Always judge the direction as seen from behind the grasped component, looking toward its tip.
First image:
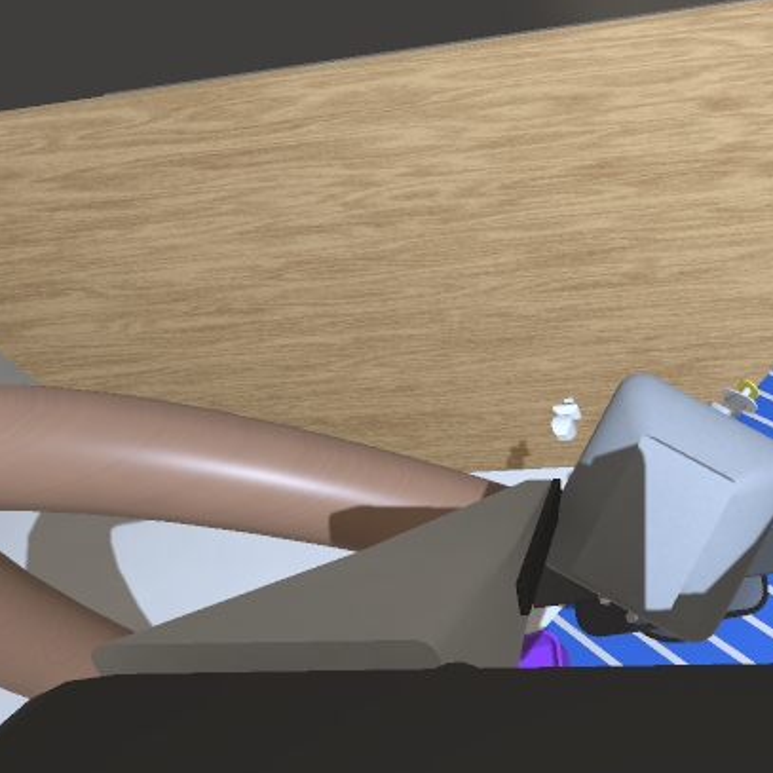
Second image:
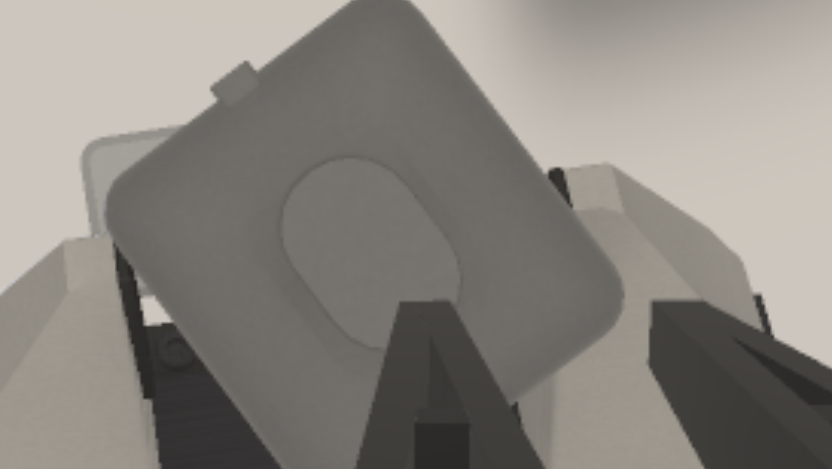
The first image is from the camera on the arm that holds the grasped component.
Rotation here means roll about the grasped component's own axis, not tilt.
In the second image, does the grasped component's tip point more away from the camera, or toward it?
toward
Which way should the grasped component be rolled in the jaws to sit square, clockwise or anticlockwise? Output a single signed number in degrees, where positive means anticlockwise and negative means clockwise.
29
